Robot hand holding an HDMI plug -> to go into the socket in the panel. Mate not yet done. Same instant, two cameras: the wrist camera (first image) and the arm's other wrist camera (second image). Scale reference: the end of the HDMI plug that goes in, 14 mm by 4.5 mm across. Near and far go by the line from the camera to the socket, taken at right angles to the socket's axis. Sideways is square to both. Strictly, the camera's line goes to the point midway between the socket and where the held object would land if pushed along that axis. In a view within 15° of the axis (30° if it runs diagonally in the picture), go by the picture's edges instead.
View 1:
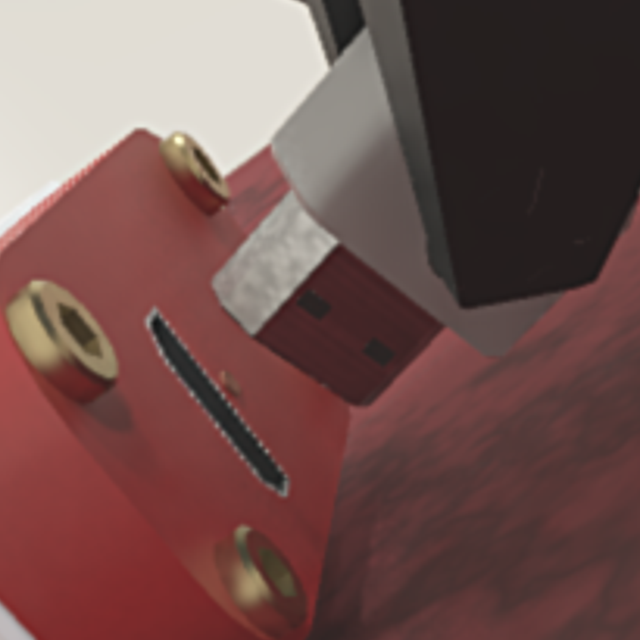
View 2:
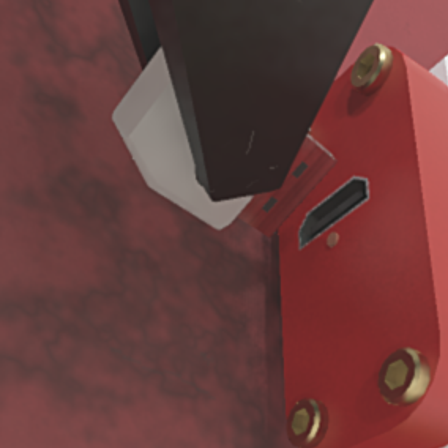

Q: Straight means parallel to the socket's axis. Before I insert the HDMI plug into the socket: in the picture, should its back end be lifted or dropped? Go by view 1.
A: Dropped

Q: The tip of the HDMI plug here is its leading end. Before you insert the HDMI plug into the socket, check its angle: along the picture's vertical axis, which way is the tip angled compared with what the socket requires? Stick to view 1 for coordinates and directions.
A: Down

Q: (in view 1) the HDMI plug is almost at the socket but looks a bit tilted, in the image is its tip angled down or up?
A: its tip is angled down.
